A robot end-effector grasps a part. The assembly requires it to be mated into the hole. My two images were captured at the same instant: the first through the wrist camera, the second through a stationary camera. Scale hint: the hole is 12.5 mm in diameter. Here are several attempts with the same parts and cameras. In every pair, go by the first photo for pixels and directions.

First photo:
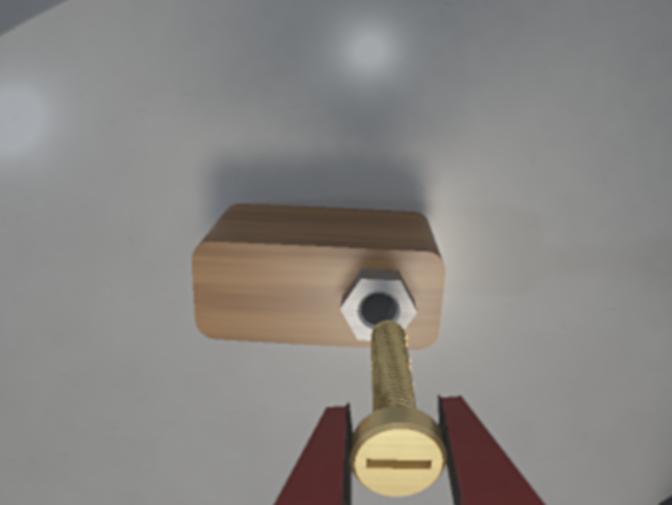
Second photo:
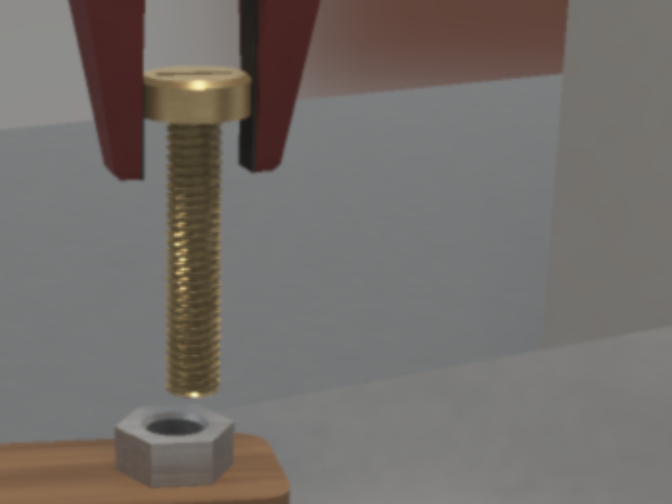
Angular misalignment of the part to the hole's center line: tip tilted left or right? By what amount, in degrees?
0°
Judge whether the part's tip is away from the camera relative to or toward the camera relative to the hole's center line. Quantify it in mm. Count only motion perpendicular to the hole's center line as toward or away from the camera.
away, 5 mm
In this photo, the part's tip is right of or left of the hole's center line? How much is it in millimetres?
right, 3 mm
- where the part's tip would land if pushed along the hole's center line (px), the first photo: (387, 323)

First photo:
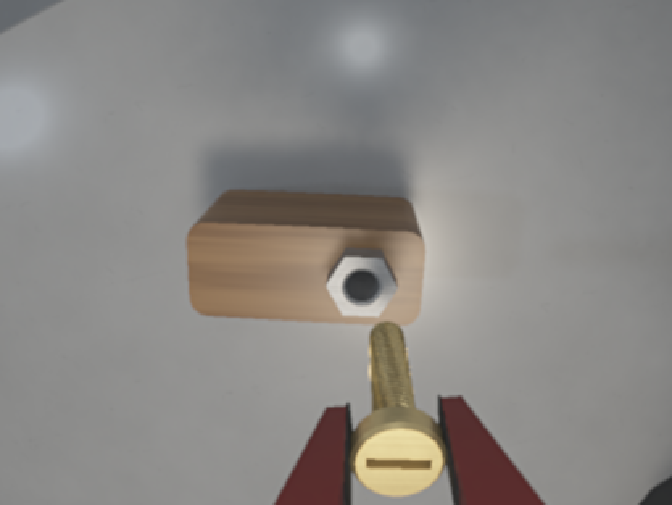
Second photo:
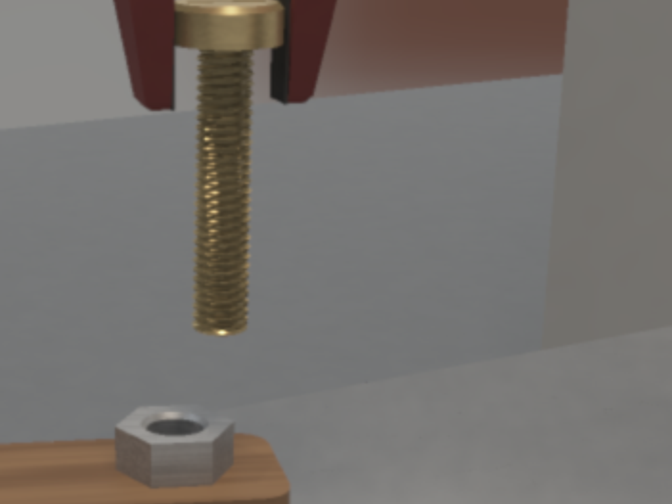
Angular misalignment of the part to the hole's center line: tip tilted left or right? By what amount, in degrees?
left, 1°
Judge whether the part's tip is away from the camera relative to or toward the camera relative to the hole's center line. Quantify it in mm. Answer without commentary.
away, 8 mm
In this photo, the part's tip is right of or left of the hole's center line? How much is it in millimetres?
right, 8 mm
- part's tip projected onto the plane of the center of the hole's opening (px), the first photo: (384, 307)

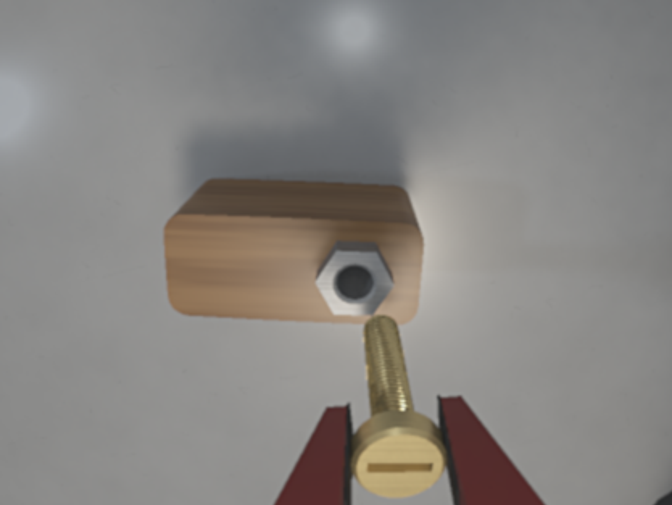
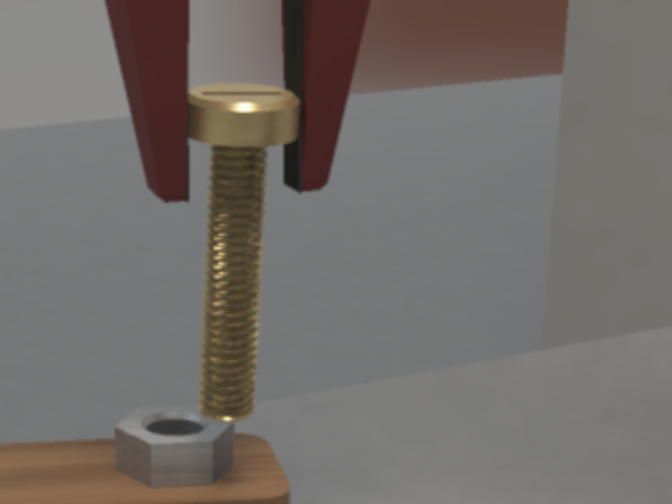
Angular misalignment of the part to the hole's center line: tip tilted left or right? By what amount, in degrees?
left, 1°
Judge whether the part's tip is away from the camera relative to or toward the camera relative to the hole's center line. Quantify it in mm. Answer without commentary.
away, 14 mm
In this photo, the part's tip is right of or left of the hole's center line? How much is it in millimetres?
right, 8 mm
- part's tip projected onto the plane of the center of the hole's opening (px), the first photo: (379, 319)

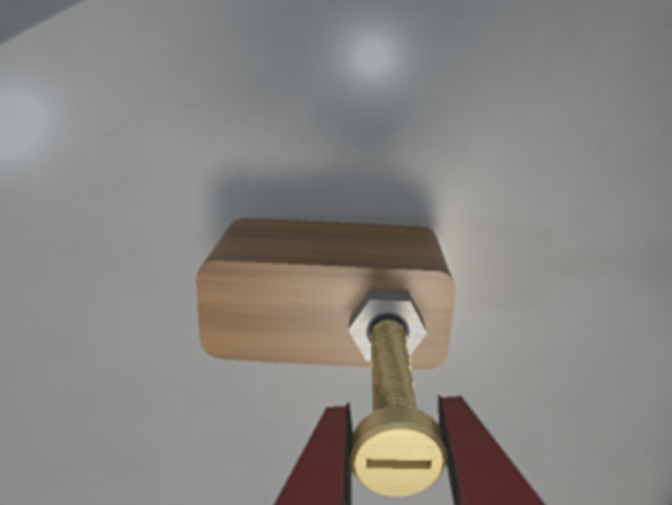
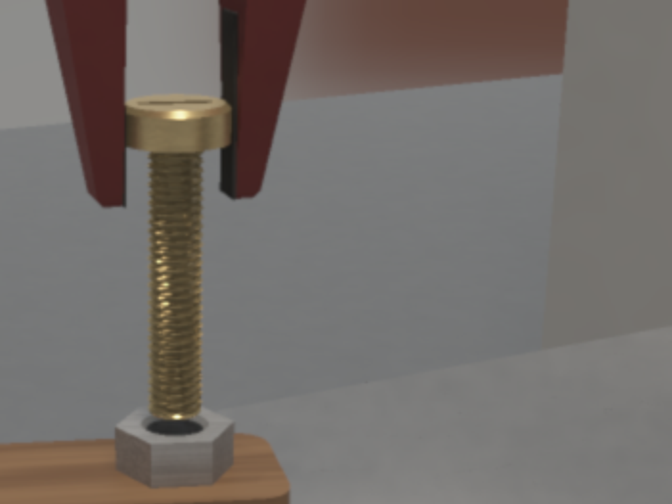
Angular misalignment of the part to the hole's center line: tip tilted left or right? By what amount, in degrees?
0°
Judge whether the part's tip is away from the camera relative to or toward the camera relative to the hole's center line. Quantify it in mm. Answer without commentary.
0 mm
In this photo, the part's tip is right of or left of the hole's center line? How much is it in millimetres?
0 mm
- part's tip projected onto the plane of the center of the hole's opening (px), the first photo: (387, 331)

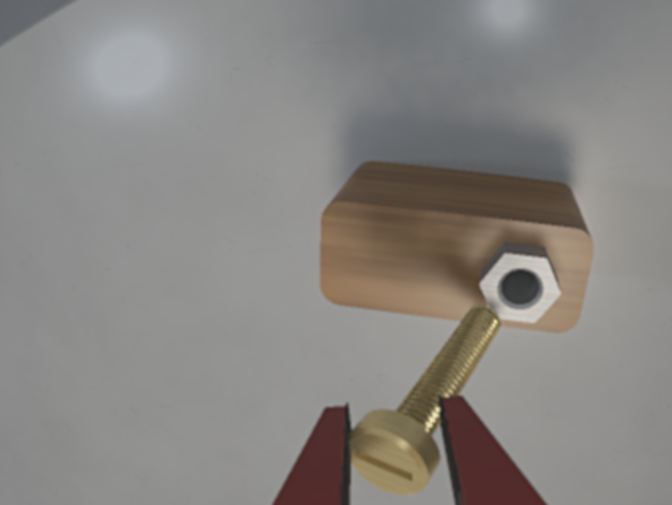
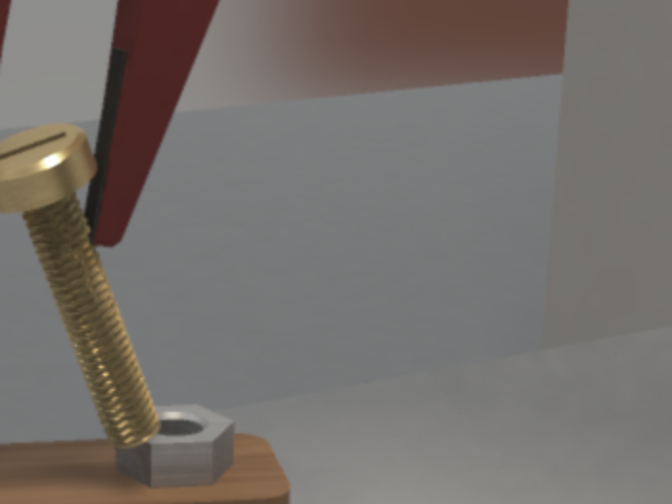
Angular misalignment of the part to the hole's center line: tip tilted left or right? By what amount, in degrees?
right, 19°
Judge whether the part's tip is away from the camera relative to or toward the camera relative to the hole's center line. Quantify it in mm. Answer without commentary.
away, 9 mm
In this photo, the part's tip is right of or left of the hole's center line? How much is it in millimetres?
left, 12 mm
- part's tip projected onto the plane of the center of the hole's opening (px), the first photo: (484, 316)
